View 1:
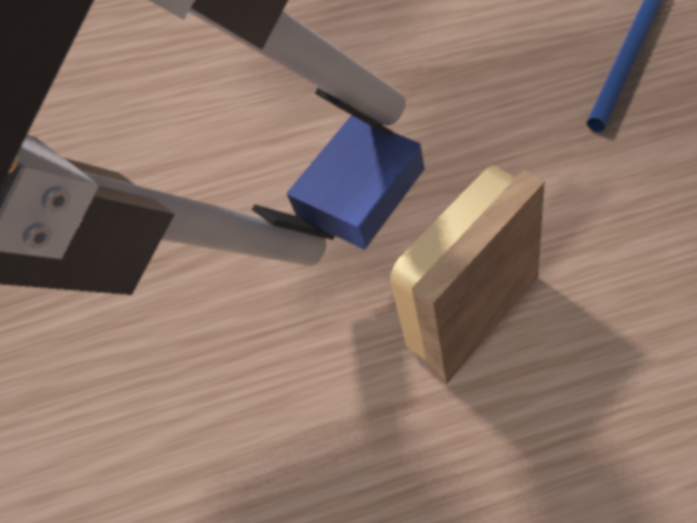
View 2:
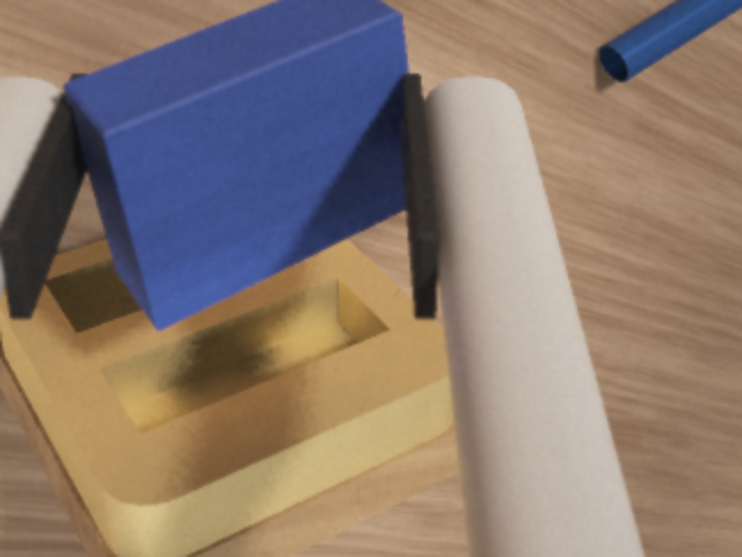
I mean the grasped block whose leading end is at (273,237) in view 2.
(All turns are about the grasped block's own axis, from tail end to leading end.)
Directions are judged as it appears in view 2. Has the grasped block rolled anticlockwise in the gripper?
Yes

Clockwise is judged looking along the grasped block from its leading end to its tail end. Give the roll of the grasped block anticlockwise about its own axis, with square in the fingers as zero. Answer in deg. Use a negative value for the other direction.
-31

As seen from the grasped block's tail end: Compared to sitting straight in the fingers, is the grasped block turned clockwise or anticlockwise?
Anticlockwise

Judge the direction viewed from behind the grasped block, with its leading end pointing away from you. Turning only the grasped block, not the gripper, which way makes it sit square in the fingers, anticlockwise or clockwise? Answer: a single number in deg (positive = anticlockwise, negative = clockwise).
-31
